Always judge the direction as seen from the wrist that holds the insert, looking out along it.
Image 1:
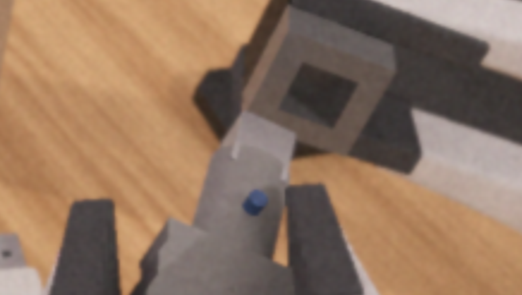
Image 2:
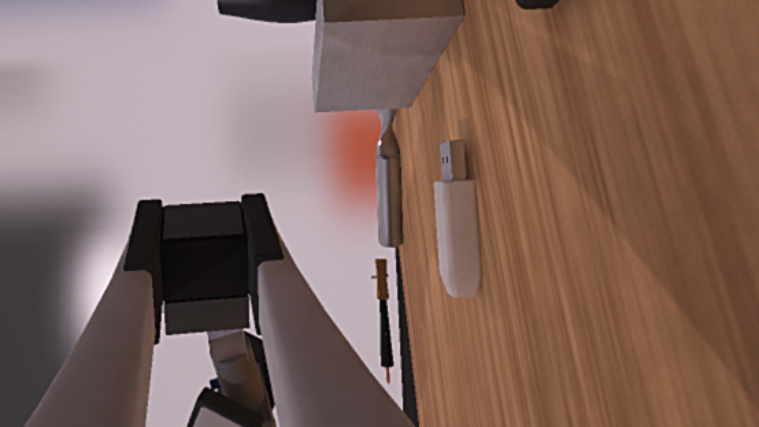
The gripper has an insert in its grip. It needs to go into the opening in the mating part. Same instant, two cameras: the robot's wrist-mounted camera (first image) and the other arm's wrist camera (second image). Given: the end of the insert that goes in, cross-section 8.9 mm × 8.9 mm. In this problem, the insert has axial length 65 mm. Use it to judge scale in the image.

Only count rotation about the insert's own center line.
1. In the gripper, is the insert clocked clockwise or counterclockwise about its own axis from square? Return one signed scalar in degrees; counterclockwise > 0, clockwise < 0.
-25
